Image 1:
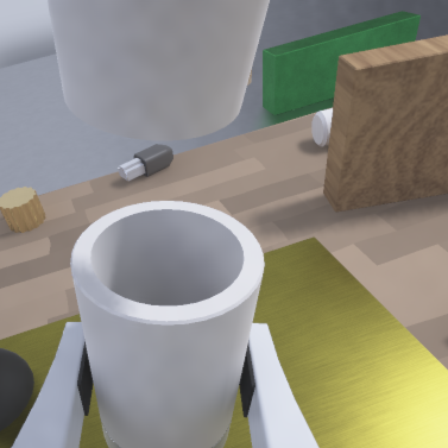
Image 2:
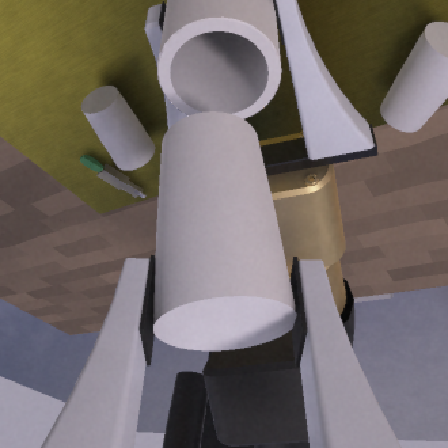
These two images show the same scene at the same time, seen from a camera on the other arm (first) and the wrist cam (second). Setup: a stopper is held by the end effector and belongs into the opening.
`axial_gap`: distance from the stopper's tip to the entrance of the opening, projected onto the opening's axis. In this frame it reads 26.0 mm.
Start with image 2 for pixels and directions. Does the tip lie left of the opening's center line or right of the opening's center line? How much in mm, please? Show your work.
Tip at (210, 147), opening at (219, 76)
Gap along the axis ≈ 26.0 mm
Pushed straight in, it lands at (212, 78)
Its miss has a component of 6.6 px left
Scale that way ≈ 3.76 px/mm
Offset = 6.6 / 3.76 = 1.8 mm
So: 1.8 mm left
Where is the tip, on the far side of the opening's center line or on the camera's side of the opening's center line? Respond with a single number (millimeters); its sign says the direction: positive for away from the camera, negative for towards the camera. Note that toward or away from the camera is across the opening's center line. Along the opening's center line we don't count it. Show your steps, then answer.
Image 2: tip at (210, 147), opening at (219, 76)
Image 1: tip at (153, 93), opening at (167, 251)
Let g be the gap along the axis, d the offset away from image 2's camera, and s the offset to the right in image 2
s ≈ -1.7 mm
In image 2 it looks 15.9 mm out along the axis: 0.59 g + 0.81 d + 0.01 s = 15.9
In image 1 it looks 20.2 mm out along the axis: 0.78 g - 0.59 d - 0.19 s = 20.2
Solving: g = 26.0 mm, d = 0.7 mm
So: +0.7
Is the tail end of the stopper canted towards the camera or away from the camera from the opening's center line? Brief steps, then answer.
Tip at (210, 147)
30 mm back along its center line: (219, 259)
If it were straight, that would be at (206, 253)
The difference has a component of 6.0 px away from the camera
At about 2.77 px/mm, that's 6.0 / 2.77 = 2.2 mm
Its tail end leans asin(2.2 / 30) = 4° that way, so its tip points towards the camera
So: away
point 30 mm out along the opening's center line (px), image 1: (168, 58)
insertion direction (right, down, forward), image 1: [0.00, 0.72, 0.70]
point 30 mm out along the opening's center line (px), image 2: (217, 157)
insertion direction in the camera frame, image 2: [0.01, -0.80, 0.60]
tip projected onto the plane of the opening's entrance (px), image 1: (155, 252)
